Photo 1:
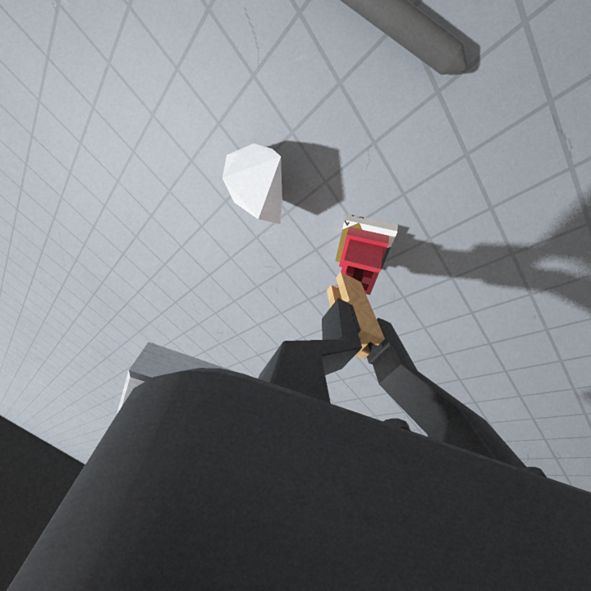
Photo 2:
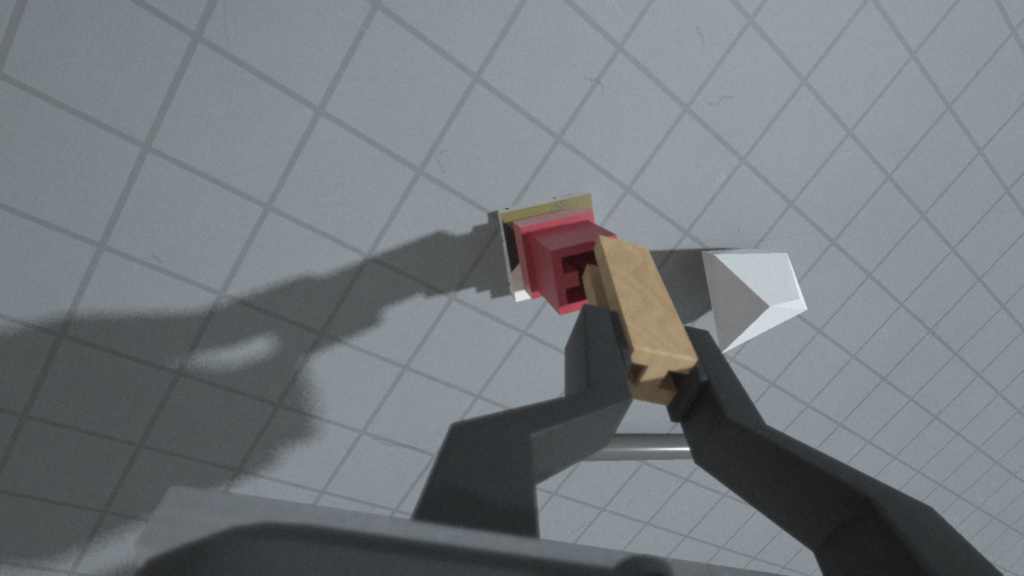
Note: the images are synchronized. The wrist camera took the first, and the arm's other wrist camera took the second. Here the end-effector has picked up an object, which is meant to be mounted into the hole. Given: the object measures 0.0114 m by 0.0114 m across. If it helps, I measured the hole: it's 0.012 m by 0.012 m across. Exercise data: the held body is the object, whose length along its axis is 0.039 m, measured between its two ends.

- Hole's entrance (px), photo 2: (588, 275)
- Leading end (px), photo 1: (343, 285)

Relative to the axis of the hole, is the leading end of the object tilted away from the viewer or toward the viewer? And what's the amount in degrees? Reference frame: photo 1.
12° away
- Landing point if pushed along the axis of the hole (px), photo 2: (607, 257)

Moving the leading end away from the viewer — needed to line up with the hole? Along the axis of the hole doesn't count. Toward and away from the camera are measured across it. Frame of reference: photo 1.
No

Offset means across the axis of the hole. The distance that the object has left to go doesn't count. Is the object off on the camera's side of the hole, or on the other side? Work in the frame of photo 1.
the other side
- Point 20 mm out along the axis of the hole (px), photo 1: (351, 308)
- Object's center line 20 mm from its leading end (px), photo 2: (630, 312)
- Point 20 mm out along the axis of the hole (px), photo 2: (625, 304)
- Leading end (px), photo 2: (613, 261)
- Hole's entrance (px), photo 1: (357, 278)
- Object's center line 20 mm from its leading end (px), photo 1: (351, 311)
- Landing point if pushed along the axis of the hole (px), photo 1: (344, 281)

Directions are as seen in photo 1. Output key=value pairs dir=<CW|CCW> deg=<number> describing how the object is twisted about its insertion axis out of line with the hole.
dir=CW deg=23

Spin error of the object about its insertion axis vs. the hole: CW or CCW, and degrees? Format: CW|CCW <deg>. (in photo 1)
CW 23

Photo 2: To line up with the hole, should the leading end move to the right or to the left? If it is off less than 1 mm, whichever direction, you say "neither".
Left
